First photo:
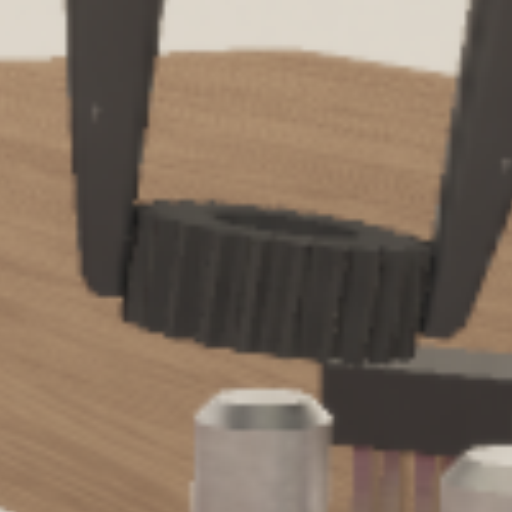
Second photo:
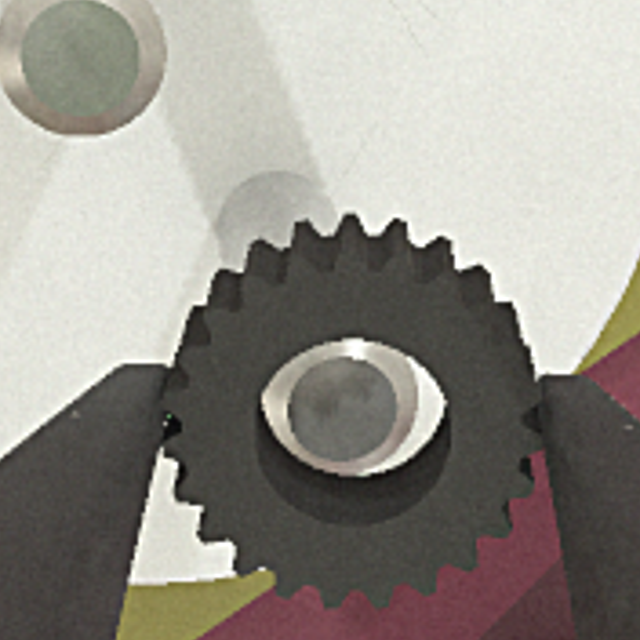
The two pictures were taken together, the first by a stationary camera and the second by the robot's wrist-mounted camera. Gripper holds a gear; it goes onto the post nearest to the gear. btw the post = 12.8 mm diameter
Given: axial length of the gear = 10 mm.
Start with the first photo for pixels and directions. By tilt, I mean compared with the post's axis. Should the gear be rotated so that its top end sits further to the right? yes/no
no
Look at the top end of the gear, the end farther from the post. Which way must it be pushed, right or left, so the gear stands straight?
Left
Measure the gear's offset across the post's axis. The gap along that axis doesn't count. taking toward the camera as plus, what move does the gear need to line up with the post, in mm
-3.9 mm
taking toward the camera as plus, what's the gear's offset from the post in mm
+3.9 mm
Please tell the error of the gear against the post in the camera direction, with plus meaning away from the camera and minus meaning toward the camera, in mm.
-3.9 mm
